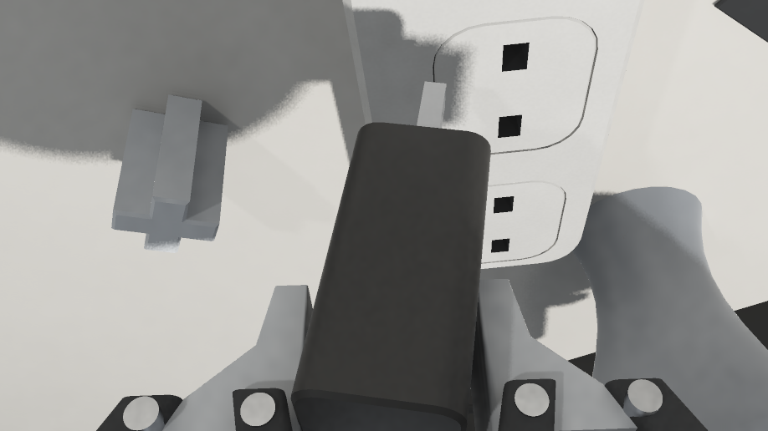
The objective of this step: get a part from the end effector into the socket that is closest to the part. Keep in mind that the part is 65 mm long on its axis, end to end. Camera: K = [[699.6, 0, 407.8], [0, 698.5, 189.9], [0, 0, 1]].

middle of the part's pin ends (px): (433, 133)
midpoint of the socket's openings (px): (512, 94)
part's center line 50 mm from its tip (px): (396, 364)
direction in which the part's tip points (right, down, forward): [0.14, -0.77, 0.62]
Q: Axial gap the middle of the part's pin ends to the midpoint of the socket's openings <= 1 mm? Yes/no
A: no
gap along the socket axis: 12.8 mm
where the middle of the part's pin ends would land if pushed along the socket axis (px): (427, 86)
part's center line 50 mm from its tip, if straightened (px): (463, 376)
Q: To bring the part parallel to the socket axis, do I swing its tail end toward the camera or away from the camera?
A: away
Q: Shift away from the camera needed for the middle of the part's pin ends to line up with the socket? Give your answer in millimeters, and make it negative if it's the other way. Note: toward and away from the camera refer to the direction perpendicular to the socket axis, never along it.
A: 7.2
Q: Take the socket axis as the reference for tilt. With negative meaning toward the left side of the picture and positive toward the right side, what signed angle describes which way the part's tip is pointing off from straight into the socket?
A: +11.2°
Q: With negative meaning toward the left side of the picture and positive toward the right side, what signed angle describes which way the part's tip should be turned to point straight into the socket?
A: -11.2°
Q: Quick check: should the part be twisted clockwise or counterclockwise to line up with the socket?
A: counterclockwise
